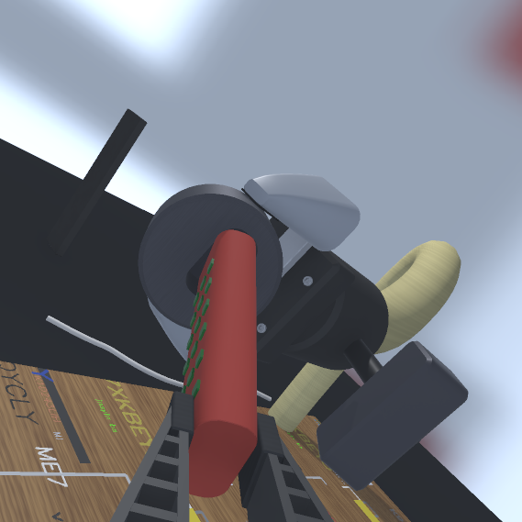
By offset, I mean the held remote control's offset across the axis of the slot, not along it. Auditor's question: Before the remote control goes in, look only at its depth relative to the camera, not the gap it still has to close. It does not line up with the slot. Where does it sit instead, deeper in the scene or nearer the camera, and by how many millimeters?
Nearer the camera, 2 mm
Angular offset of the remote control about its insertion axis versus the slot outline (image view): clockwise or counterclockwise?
counterclockwise
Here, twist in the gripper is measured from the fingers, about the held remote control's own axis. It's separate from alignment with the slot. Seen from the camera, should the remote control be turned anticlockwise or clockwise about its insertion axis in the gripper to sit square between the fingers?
Anticlockwise
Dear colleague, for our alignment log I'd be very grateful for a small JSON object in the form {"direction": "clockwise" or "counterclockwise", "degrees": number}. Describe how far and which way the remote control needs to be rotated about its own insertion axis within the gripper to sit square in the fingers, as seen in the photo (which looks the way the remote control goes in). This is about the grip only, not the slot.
{"direction": "counterclockwise", "degrees": 3}
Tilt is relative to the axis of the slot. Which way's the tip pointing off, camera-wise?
Toward the camera.
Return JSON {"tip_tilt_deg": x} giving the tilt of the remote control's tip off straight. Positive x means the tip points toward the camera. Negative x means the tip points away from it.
{"tip_tilt_deg": 17}
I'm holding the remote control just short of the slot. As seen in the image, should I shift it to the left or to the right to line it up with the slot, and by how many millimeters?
To the left, 2 mm
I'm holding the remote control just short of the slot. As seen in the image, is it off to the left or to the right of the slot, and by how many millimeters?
To the right, 2 mm
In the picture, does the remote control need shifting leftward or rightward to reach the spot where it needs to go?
It needs shifting leftward.
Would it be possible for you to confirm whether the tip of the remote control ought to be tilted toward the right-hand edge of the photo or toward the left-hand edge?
It ought to be tilted toward the left-hand edge.
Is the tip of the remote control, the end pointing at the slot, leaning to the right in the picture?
Yes
